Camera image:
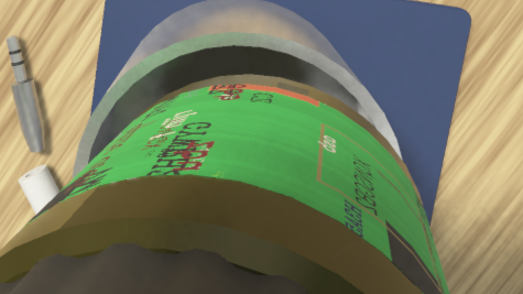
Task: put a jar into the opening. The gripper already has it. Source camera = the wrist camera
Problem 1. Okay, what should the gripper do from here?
Swing the jar's tail end 9° to the right, pivoting on its leading end. Shift the jar 3.0 mm to the left and 2.3 mm toward the viewer. Then guide it straight in.
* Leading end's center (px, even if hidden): (254, 234)
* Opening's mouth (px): (237, 196)
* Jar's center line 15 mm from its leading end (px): (243, 275)
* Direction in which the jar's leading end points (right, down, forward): [0.21, -0.11, 0.97]
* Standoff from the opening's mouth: 12.0 mm
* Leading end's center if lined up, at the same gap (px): (238, 223)
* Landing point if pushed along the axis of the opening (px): (252, 206)
